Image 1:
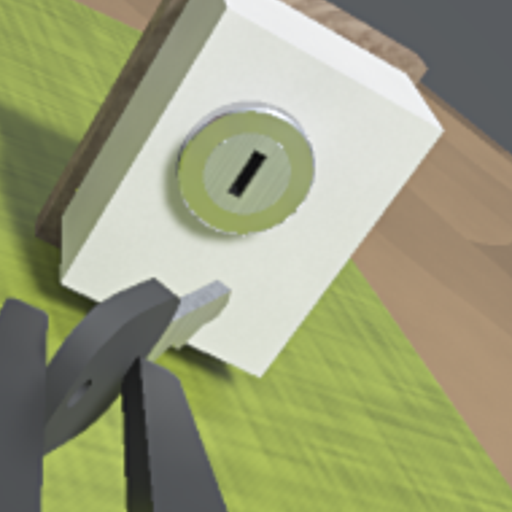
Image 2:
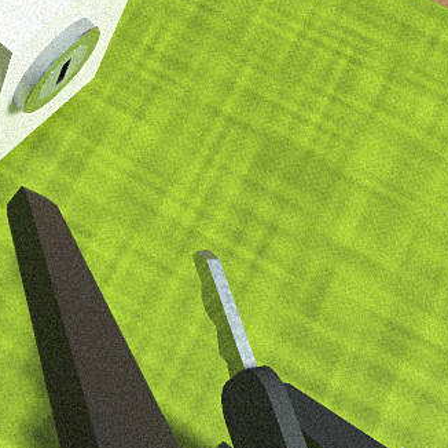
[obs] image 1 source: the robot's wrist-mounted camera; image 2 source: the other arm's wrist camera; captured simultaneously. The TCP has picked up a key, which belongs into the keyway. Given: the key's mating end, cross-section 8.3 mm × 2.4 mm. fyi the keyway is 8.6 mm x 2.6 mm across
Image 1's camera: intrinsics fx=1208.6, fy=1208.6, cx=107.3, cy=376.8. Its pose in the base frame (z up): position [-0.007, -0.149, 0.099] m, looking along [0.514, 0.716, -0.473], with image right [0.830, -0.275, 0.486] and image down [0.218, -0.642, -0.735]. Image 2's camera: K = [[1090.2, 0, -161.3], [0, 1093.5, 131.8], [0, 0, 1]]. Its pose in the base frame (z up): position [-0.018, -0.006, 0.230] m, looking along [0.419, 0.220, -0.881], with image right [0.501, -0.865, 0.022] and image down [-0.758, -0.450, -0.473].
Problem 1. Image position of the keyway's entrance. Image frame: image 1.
(247, 174)
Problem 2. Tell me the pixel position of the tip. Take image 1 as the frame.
(216, 304)
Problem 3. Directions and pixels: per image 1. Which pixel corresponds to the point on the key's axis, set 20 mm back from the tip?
(152, 338)
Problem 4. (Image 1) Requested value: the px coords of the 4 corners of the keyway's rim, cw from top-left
(254, 149), (268, 156), (239, 198), (226, 191)
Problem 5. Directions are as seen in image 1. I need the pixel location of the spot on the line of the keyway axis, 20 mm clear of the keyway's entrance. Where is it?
(262, 228)
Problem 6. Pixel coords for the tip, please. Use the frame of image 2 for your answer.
(200, 252)
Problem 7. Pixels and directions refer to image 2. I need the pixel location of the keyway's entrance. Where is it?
(63, 72)
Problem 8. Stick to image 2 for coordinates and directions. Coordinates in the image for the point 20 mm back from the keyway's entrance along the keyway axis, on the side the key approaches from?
(138, 136)
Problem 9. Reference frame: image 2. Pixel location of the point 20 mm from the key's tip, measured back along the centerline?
(235, 353)
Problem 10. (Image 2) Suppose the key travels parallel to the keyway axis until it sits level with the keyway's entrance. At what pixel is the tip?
(32, 105)
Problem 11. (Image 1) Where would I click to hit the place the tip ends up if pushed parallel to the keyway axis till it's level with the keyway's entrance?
(191, 172)
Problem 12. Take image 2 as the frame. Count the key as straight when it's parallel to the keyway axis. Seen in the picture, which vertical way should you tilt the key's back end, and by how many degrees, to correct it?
Up, 28°
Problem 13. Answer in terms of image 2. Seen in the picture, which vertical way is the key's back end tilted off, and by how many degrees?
Down, 28°
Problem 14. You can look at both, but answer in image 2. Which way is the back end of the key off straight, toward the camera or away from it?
Toward the camera, by 17°.
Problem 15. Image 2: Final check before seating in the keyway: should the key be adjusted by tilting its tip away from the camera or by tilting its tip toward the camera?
It should be adjusted by tilting its tip 17° toward the camera.
